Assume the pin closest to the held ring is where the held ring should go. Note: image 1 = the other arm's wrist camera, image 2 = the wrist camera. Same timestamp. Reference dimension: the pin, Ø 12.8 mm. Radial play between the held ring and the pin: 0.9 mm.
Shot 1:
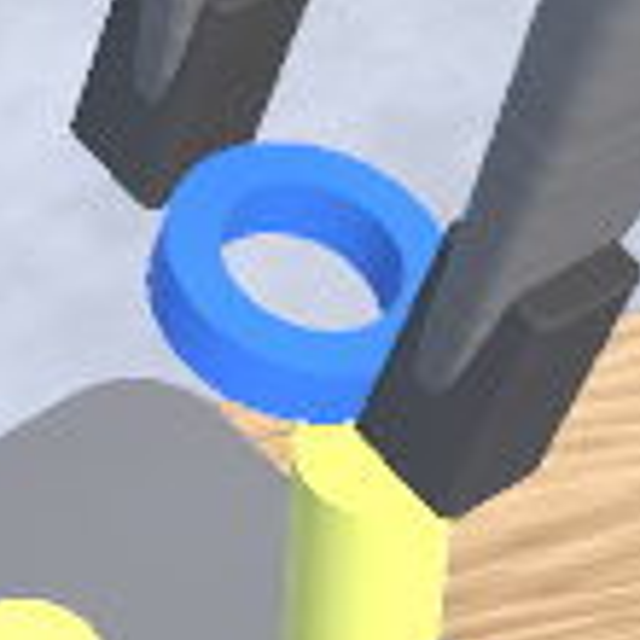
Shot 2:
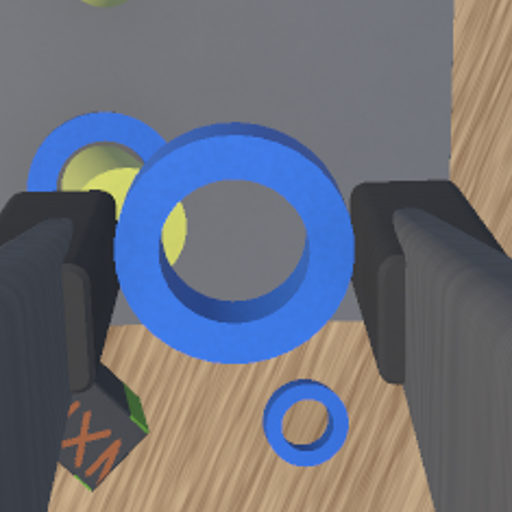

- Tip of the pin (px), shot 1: [375, 448]
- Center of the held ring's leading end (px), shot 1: [290, 305]
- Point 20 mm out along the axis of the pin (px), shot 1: [388, 281]
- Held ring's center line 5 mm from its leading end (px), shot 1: [308, 265]
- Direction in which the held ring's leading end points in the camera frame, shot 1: [-0.19, 0.68, 0.71]
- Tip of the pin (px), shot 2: [126, 227]
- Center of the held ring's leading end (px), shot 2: [233, 233]
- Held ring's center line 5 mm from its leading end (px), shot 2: [234, 248]
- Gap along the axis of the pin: 7 mm
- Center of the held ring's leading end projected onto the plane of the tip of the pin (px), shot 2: [223, 225]
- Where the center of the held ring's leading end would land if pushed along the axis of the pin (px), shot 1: [287, 366]

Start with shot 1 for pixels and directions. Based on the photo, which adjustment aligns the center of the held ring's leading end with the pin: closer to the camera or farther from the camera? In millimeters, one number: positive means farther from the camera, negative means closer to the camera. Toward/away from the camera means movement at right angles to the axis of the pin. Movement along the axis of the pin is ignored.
-8

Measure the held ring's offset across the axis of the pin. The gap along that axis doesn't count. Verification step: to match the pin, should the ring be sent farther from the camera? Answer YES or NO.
NO

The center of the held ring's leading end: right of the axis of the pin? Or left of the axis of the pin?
Left

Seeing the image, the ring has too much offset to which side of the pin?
The left
